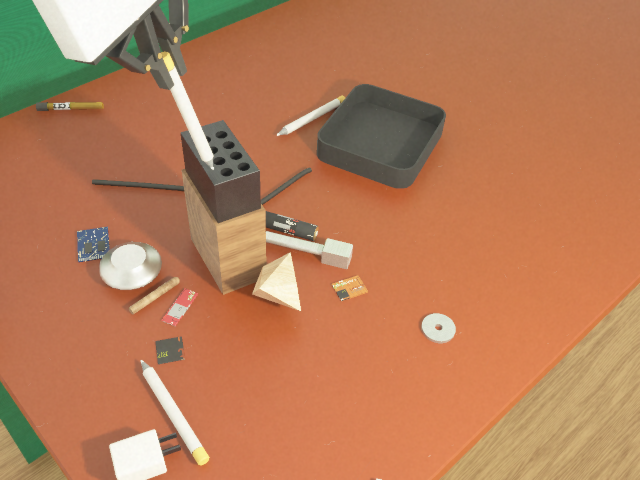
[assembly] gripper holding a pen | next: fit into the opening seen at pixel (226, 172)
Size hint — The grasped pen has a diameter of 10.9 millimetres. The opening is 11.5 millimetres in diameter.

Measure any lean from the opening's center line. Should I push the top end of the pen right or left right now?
Right
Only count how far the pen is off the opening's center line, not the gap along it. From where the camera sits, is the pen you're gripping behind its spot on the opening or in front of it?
Behind
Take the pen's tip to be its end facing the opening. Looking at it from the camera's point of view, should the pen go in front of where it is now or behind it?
front
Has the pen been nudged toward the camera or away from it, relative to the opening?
Away from it
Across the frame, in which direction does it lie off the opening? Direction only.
left
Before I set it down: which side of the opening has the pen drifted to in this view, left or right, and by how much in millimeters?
Left, 12.2 millimeters
